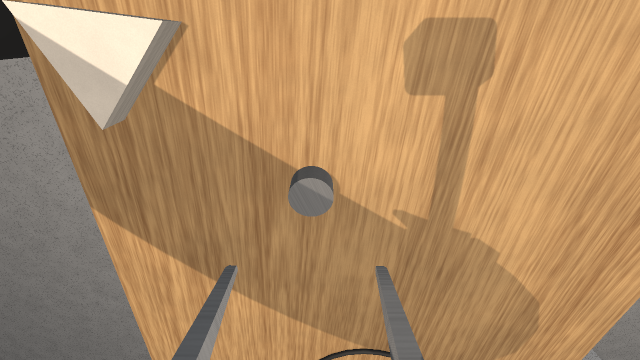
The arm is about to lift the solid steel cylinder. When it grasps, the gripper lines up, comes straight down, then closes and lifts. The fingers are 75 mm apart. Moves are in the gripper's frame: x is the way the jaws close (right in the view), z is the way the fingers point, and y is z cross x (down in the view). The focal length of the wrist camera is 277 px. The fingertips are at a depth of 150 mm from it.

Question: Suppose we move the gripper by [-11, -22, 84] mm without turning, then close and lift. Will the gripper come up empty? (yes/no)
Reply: yes

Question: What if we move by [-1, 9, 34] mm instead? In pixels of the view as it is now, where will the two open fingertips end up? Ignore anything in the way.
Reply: [251, 239] and [364, 239]

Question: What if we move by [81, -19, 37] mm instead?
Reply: [378, 201] and [500, 201]

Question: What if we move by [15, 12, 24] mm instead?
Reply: [273, 252] and [390, 253]

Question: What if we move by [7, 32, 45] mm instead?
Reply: [269, 253] and [370, 253]

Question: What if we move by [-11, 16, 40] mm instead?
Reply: [240, 240] and [347, 240]

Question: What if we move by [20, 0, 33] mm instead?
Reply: [281, 228] and [397, 229]

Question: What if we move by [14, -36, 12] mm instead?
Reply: [260, 199] and [405, 200]
